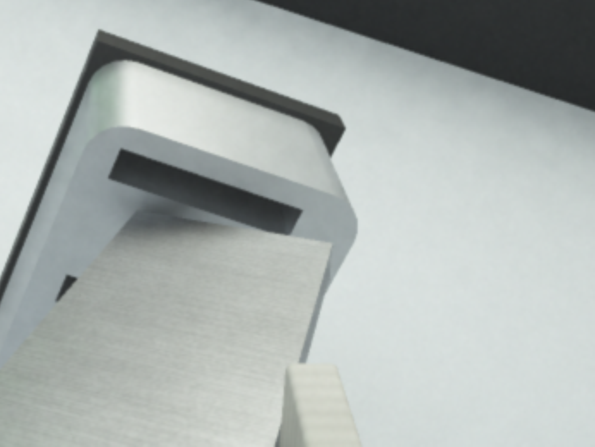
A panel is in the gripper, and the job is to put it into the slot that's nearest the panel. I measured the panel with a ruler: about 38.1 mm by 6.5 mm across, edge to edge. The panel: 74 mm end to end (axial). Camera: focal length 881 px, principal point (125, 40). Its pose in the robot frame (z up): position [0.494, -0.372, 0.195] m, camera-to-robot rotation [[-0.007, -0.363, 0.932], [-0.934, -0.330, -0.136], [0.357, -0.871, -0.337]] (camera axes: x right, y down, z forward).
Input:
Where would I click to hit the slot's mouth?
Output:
(206, 194)
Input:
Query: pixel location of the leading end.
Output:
(230, 241)
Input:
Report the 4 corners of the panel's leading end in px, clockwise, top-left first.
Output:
(137, 209), (332, 242), (330, 275), (136, 240)
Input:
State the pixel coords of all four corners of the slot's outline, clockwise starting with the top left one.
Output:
(120, 148), (303, 209), (288, 238), (107, 178)
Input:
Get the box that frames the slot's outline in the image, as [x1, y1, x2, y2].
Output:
[107, 148, 303, 238]
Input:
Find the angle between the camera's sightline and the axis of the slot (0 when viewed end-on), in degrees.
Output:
31
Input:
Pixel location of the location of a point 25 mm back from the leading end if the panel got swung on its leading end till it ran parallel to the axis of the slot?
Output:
(247, 328)
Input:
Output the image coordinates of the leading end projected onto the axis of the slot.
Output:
(209, 213)
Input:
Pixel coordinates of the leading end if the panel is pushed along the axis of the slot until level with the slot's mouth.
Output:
(226, 221)
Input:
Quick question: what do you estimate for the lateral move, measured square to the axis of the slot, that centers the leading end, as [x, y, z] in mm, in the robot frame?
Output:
[0.0, 6.2, 4.3]
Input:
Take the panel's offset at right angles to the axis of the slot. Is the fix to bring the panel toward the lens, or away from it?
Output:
Toward the lens, 6.9 mm.
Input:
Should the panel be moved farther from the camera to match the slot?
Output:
No
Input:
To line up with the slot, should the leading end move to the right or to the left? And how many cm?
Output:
0.30 cm left
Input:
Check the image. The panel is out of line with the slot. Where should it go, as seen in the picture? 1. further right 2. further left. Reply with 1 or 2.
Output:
2
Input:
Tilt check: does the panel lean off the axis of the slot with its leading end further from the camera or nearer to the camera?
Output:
further
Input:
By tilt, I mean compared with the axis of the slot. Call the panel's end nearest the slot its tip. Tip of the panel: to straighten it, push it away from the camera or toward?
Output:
Toward
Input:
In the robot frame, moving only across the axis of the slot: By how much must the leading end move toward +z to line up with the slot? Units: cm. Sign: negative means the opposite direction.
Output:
0.43
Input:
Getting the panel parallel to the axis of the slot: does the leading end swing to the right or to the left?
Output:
left
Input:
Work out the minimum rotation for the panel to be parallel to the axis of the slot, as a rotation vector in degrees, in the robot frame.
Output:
[0, -1, 21]
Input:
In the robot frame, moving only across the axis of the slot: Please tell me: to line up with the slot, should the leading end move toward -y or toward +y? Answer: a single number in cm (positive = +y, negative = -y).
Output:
0.62
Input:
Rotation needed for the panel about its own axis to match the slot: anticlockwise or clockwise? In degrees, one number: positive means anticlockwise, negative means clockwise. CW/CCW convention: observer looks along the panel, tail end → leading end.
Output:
-21
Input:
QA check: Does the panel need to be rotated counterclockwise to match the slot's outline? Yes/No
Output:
No
